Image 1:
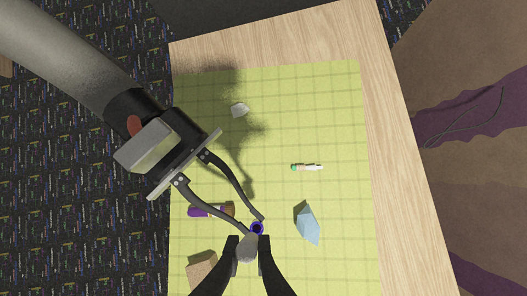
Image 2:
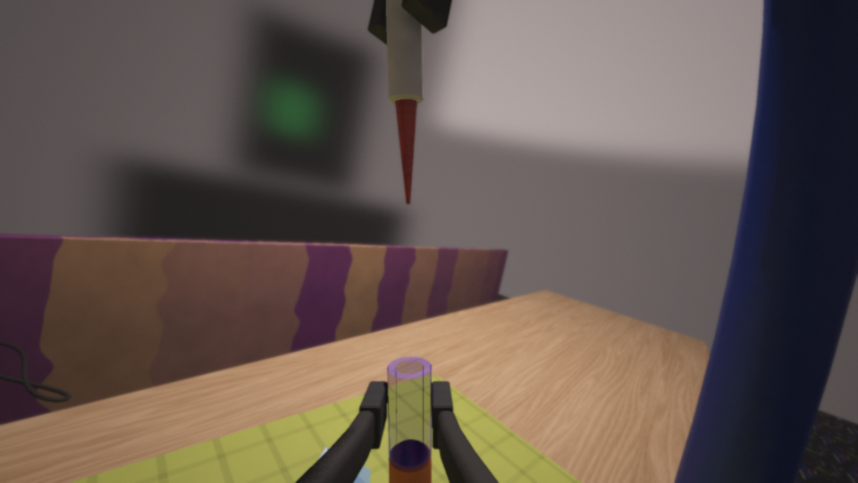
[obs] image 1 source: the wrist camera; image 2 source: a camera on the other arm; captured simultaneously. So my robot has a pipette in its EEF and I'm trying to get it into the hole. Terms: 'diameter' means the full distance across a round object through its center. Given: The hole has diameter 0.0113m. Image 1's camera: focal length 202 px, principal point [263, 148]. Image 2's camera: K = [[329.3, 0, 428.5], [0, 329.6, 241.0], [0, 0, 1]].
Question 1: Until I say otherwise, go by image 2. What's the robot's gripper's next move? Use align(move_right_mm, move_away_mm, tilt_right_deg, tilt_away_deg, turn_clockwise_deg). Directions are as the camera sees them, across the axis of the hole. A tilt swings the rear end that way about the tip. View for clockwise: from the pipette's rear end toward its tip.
align(0.0, 1.9, 1, 2, 0)
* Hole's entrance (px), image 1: [256, 228]
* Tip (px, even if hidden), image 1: [253, 235]
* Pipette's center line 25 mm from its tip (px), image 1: [252, 238]
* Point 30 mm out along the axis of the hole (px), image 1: [256, 231]
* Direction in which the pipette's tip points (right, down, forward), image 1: [0.01, 0.30, 0.95]
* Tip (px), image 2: [408, 204]
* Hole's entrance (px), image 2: [409, 366]
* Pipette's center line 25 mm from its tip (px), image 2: [406, 135]
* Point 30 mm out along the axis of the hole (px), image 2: [409, 294]
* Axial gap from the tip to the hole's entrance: 65.3 mm
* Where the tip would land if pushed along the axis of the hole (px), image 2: [409, 369]
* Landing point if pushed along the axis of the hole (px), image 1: [255, 227]
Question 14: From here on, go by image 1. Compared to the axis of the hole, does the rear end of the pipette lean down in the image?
No
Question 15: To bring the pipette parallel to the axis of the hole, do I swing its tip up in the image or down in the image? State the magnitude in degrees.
Up, 2°
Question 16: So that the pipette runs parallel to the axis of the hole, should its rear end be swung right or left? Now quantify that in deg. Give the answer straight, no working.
Right, 1°
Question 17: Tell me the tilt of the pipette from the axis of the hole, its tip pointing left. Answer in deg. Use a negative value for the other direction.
-1
